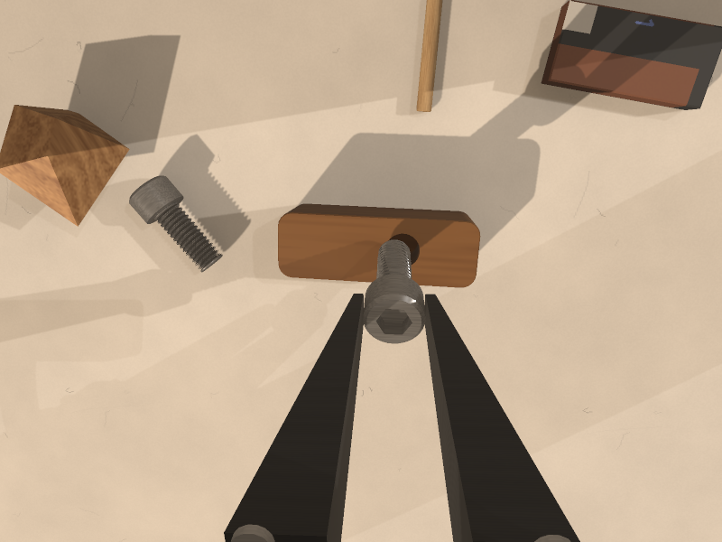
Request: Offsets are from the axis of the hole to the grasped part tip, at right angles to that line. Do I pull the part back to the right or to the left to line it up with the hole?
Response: right
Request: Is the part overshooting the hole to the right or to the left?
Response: left
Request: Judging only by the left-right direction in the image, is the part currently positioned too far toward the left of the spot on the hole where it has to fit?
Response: Yes
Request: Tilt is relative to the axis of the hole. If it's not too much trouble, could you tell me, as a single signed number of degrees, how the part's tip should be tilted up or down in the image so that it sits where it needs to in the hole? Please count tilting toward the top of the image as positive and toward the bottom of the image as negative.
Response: -17°
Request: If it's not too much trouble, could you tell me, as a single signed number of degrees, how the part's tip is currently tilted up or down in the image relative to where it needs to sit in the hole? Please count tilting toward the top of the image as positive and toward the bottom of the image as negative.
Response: +17°
